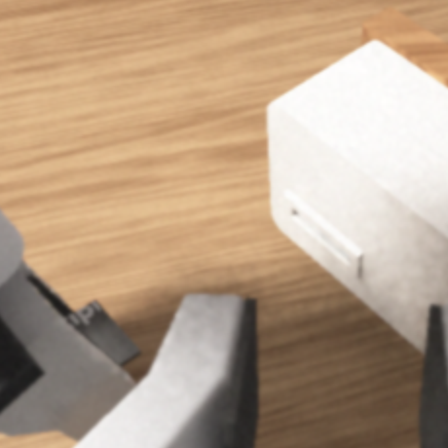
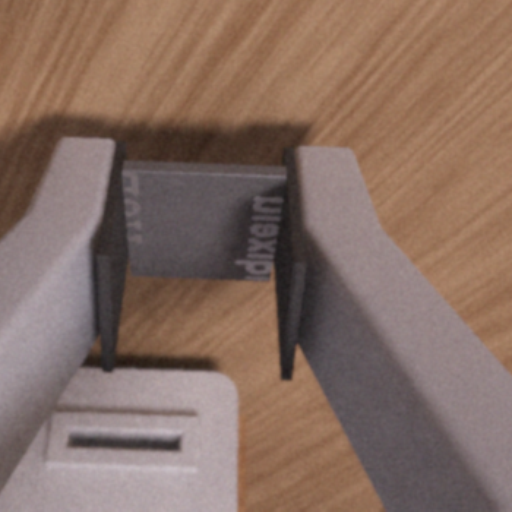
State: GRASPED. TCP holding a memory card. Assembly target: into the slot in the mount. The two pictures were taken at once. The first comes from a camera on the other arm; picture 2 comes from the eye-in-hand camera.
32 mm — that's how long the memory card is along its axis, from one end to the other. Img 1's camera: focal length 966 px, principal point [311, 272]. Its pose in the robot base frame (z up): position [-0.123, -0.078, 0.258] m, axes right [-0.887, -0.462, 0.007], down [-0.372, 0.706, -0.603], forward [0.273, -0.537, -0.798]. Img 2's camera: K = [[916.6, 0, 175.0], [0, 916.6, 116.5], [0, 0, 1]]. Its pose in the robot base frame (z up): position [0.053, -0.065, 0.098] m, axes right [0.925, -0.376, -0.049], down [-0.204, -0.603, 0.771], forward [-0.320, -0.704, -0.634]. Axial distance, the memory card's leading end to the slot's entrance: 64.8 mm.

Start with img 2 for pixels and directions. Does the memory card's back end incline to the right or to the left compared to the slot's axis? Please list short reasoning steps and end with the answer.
Leading end at [200, 274]
30 mm back along its center line: [203, 176]
If it were straight, that would be at [197, 172]
The difference has a component of 5.8 px to the right
At about 6.73 px/mm, that's 5.8 / 6.73 = 0.9 mm
Its back end leans asin(0.9 / 30) = 2° that way, so its leading end points to the left
So: Right

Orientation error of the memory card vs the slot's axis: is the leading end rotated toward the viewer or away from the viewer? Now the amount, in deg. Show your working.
If it were straight, the memory card would be seen about 30° from end-on
It's seen about 29° from end-on
Its back end leans 30 - 29 = 1° toward the viewer, so its leading end points away from the viewer
So: Away, 1°

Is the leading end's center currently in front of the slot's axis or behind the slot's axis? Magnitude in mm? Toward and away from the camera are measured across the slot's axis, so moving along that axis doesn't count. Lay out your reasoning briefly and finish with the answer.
Img 2: leading end at [200, 274], slot at [123, 439]
Img 1: leading end at [118, 326], slot at [319, 236]
Let g be the gap along the axis, d the offset away from img 2's camera, and s the offset to the right in img 2
s ≈ 18.9 mm
In img 2 it looks 23.2 mm out along the axis: 0.35 g + 0.93 d - 0.11 s = 23.2
In img 1 it looks 64.5 mm out along the axis: 0.9 g + 0.33 d + 0.28 s = 64.5
Solving: g = 64.8 mm, d = 2.8 mm
So: Behind, 2.8 mm
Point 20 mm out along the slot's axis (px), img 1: [271, 270]
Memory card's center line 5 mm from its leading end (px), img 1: [104, 335]
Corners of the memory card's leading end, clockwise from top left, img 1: [95, 299], [140, 350], [141, 354], [96, 303]
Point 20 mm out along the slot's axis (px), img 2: [115, 404]
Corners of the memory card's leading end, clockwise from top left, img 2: [131, 266], [269, 271], [269, 282], [131, 276]
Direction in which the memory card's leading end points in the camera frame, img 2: [0.00, 0.62, 0.79]
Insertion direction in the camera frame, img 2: [0.04, 0.64, 0.77]
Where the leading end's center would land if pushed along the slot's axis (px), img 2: [204, 417]
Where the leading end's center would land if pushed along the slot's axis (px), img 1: [281, 215]

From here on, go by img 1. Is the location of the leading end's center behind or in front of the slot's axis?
Behind

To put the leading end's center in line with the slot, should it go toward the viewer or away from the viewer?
Toward
